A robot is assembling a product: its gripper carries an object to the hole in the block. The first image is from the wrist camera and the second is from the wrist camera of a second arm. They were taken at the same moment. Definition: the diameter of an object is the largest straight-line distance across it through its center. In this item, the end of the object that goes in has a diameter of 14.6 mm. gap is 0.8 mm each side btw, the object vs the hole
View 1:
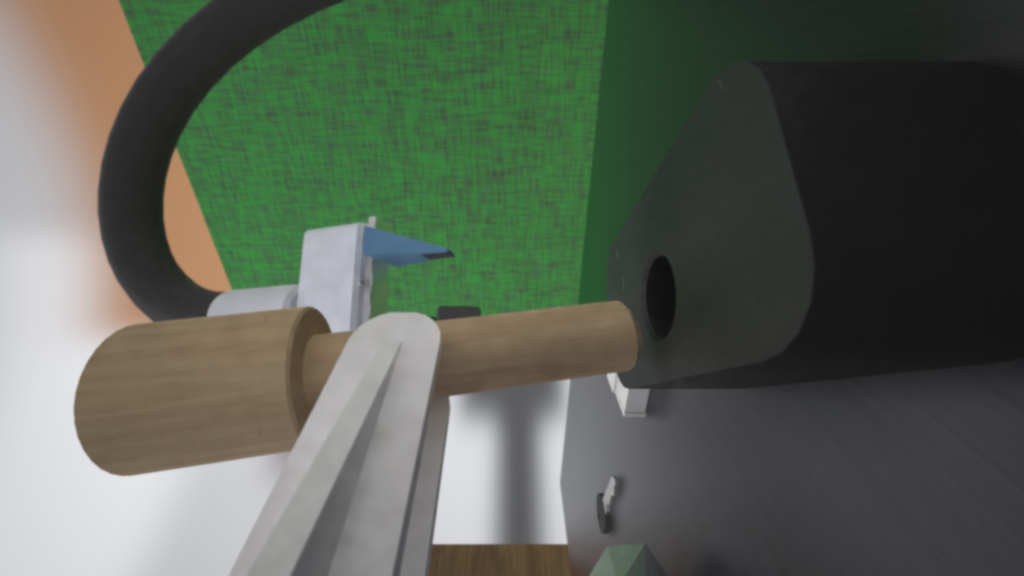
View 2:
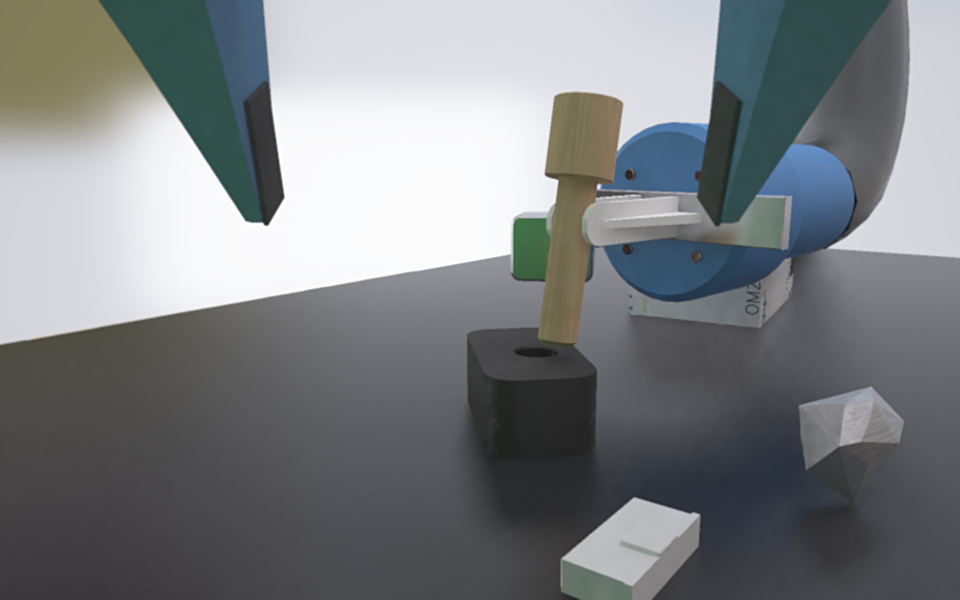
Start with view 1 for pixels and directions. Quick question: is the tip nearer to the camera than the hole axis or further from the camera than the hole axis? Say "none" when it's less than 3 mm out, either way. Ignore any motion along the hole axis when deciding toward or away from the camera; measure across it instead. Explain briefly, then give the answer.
View 1: tip at [629, 334], hole at [656, 296]
View 2: tip at [556, 345], hole at [536, 351]
Let g be the gap along the axis, d the offset away from view 1's camera, and s the offset downward in view 1
s ≈ 7.7 mm
In view 1 it looks 5.3 mm out along the axis: 0.93 g + 0.36 d - 0.02 s = 5.3
In view 2 it looks 2.4 mm out along the axis: 0.96 g - 0.26 d - 0.01 s = 2.4
Solving: g = 3.9 mm, d = 5.0 mm
=> further

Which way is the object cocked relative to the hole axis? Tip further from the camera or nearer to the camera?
further
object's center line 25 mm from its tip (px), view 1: [512, 349]
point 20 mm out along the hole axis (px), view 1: [555, 296]
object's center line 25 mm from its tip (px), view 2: [565, 278]
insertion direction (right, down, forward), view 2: [0.01, 0.98, 0.20]
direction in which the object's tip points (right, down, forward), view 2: [-0.12, 0.99, 0.07]
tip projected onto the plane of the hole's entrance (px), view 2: [556, 355]
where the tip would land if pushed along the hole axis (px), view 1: [648, 334]

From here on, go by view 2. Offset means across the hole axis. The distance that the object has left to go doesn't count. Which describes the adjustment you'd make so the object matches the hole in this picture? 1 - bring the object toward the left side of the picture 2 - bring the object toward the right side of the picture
1

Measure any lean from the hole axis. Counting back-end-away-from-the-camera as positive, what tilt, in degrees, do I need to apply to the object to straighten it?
-8 degrees

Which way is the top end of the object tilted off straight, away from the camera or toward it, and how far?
Away from the camera, 8 degrees
